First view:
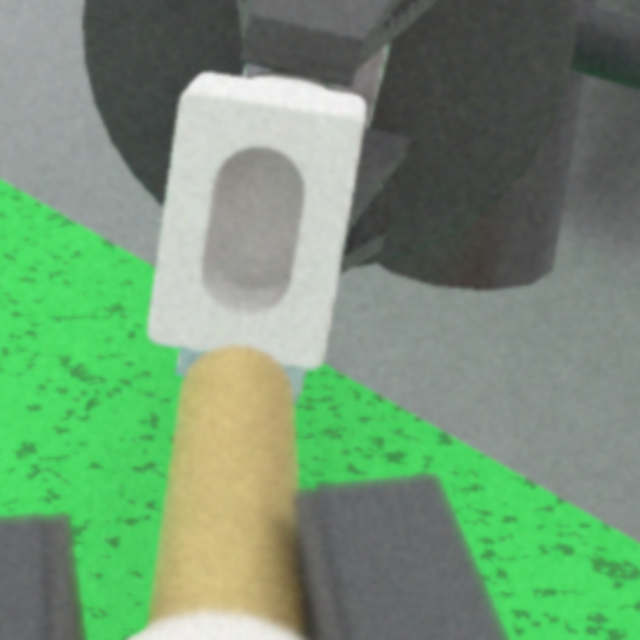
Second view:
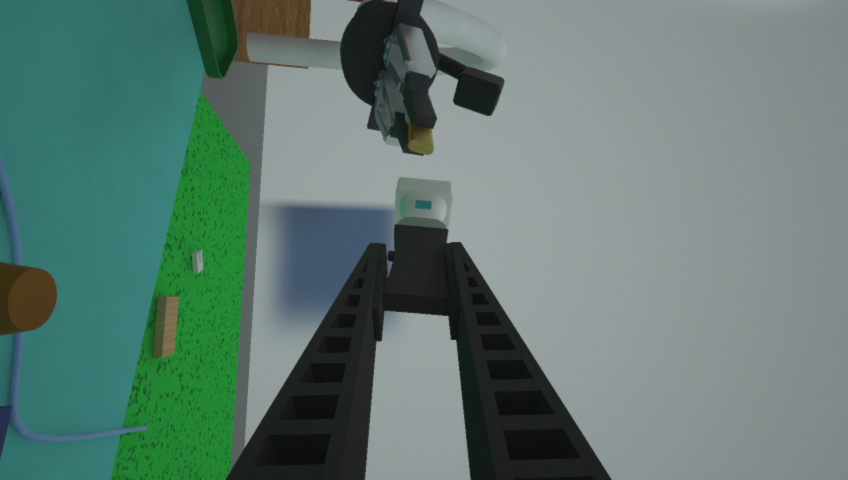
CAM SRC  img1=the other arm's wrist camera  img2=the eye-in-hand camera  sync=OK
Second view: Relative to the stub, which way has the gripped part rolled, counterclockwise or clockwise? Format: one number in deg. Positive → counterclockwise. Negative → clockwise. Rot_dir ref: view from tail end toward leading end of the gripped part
12
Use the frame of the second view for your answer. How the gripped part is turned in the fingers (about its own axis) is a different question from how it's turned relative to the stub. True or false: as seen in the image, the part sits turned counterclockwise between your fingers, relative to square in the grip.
False
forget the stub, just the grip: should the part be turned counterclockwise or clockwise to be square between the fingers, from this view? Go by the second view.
counterclockwise
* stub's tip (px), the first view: [240, 451]
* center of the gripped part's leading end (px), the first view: [252, 232]
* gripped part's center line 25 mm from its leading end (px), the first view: [269, 186]
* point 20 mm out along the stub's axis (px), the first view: [245, 354]
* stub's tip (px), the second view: [421, 147]
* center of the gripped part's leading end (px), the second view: [423, 195]
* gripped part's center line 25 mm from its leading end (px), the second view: [421, 222]
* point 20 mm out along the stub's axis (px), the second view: [421, 162]
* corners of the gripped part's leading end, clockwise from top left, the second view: [398, 176], [452, 181], [447, 213], [396, 209]
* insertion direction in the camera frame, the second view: [-0.02, -0.61, 0.79]
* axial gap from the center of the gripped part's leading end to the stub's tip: 54.0 mm
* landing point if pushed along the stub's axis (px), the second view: [421, 147]
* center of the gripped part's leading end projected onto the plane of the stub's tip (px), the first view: [241, 447]
